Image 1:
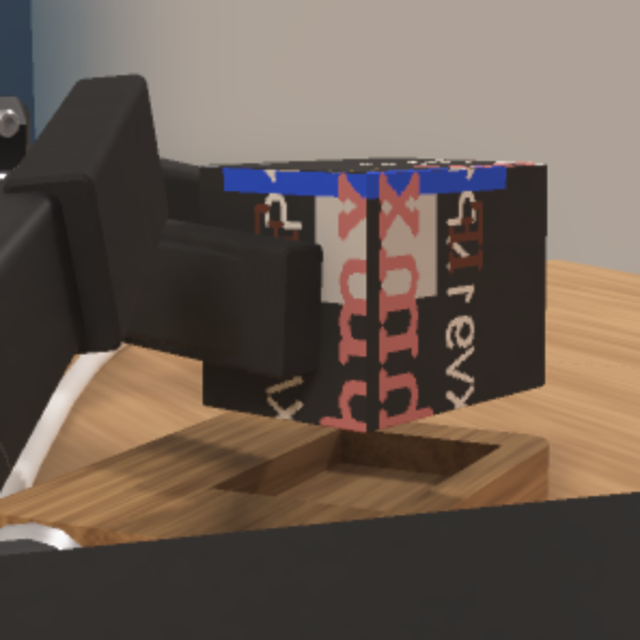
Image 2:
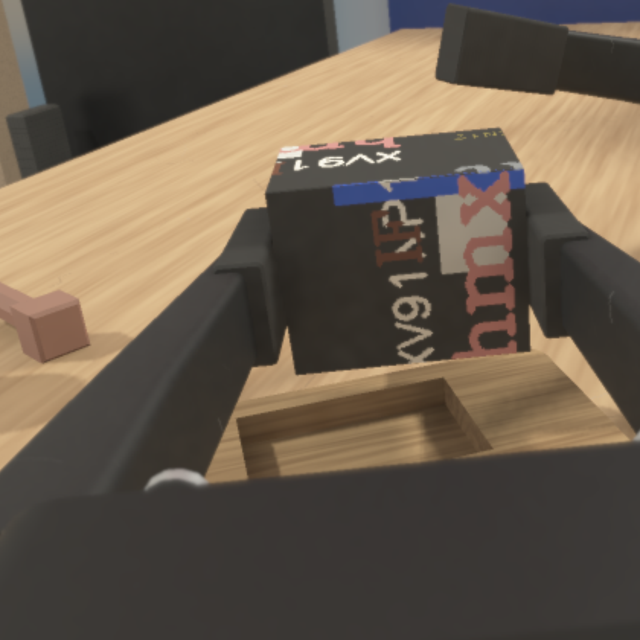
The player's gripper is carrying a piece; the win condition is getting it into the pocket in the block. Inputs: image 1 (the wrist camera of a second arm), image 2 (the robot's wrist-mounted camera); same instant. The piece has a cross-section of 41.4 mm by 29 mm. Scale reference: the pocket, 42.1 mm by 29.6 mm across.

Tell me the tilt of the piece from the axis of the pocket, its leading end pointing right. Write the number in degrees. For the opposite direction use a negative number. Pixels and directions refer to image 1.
0
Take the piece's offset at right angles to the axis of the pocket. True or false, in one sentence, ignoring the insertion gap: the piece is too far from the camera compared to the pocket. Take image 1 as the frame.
False, it is not too far from the camera.
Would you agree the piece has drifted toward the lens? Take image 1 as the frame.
Yes
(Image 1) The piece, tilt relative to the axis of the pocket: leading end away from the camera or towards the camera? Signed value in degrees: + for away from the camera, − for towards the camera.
-1
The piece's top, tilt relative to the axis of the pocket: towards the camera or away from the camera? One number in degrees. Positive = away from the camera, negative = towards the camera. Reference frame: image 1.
1
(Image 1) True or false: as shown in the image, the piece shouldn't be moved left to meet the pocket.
False
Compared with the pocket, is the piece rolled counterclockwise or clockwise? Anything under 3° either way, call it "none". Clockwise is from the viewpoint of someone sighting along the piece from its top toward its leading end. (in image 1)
clockwise
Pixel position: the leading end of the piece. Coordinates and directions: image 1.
(380, 396)
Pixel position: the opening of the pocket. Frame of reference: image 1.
(364, 465)
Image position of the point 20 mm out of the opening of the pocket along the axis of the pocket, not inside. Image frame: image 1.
(364, 338)
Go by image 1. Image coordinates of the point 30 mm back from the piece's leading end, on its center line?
(380, 186)
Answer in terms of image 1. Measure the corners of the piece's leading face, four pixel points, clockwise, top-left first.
(203, 406), (391, 366), (544, 386), (366, 433)
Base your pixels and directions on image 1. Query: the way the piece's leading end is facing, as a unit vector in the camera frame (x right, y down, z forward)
[-0.01, 0.99, 0.14]
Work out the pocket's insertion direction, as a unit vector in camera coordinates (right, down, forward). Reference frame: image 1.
[-0.01, 0.99, 0.16]
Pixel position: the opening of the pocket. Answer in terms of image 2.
(358, 433)
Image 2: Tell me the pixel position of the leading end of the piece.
(410, 328)
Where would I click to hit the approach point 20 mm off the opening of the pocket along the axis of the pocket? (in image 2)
(346, 334)
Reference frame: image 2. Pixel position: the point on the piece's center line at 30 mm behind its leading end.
(394, 174)
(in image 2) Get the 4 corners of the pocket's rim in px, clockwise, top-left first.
(235, 418), (443, 377), (493, 449), (252, 502)
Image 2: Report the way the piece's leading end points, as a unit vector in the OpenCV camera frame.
[0.08, 0.89, 0.45]
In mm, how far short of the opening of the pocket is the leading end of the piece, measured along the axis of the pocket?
14.5 mm
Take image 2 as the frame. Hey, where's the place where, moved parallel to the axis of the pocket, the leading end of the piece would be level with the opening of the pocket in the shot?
(415, 396)
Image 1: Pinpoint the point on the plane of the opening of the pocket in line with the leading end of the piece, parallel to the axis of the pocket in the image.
(380, 494)
